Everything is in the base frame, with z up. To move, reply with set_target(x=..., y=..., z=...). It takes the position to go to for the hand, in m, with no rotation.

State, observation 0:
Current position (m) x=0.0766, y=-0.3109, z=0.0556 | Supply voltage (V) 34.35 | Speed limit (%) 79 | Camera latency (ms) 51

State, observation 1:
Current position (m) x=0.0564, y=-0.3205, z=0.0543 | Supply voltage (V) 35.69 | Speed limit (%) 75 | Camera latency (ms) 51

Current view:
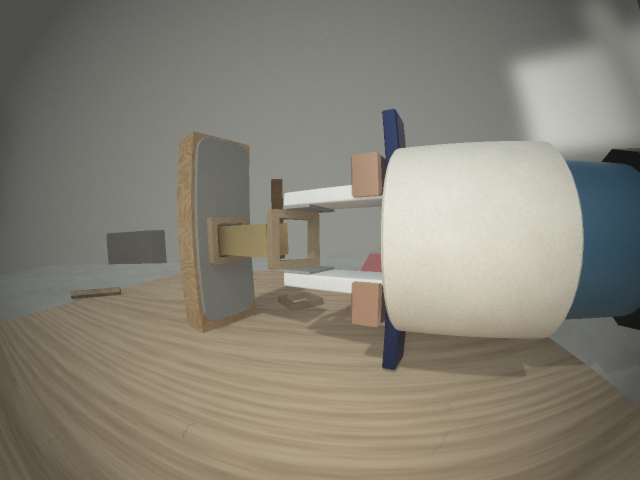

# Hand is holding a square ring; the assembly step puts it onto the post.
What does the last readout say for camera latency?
51 ms

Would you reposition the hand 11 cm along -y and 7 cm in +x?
set_target(x=0.1264, y=-0.4305, z=0.0543)

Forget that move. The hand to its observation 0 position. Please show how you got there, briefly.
Now at x=0.0564, y=-0.3205, z=0.0543
Move by x=0.0202, y=0.0096, z=0.0013
x: 0.0564 + 0.0202 = 0.0766
y: -0.3205 + 0.0096 = -0.3109
z: 0.0543 + 0.0013 = 0.0556
Answer: set_target(x=0.0766, y=-0.3109, z=0.0556)
